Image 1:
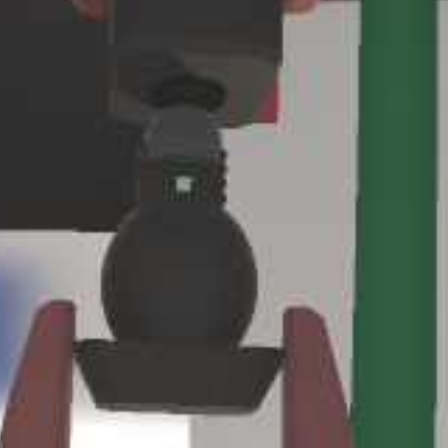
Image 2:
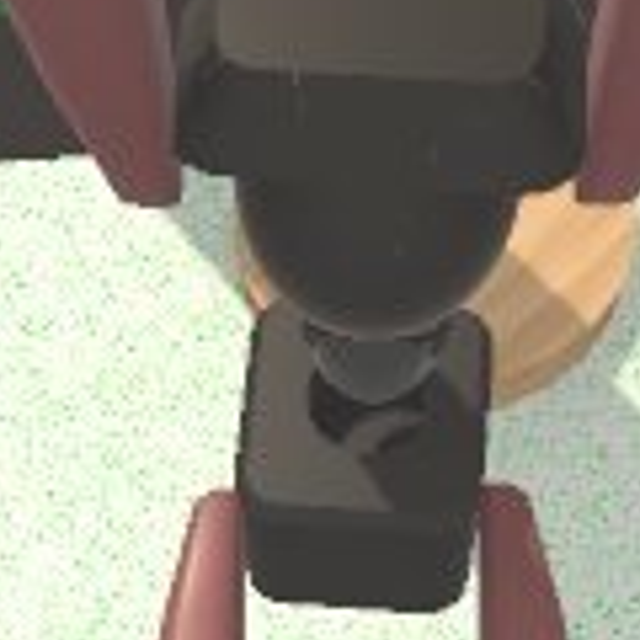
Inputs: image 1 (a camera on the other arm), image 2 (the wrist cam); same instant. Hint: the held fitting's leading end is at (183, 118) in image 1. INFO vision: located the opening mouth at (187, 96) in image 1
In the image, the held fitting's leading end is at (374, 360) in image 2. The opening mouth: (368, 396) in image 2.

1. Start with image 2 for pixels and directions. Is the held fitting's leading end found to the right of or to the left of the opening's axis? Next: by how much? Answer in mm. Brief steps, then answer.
Tip at (374, 360), opening at (368, 396)
Gap along the axis ≈ 2.9 mm
Pushed straight in, it lands at (373, 375)
Its miss has a component of 4.5 px right
Scale that way ≈ 8.85 px/mm
Offset = 4.5 / 8.85 = 0.5 mm
=> 0.5 mm right

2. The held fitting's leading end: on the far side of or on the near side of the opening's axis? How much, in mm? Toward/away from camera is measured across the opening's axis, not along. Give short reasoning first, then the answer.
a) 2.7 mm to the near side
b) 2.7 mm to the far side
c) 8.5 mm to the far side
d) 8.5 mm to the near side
Image 2: tip at (374, 360), opening at (368, 396)
Image 1: tip at (183, 118), opening at (187, 96)
Let g be the gap along the axis, d the offset away from image 2's camera, and s the offset to the right in image 2
s ≈ 0.5 mm
In image 2 it looks 3.8 mm out along the axis: 0.51 g + 0.86 d = 3.8
In image 1 it looks 3.8 mm out along the axis: 0.89 g + 0.46 d - 0.01 s = 3.8
Solving: g = 2.9 mm, d = 2.7 mm
=> b
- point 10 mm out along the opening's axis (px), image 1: (185, 150)
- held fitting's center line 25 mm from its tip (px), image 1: (179, 256)
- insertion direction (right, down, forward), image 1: [0.03, -0.99, 0.17]
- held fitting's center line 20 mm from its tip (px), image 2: (376, 247)
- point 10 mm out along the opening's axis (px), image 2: (369, 345)
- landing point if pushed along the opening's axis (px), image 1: (184, 103)

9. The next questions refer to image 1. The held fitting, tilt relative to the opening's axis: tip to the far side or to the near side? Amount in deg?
0 degrees
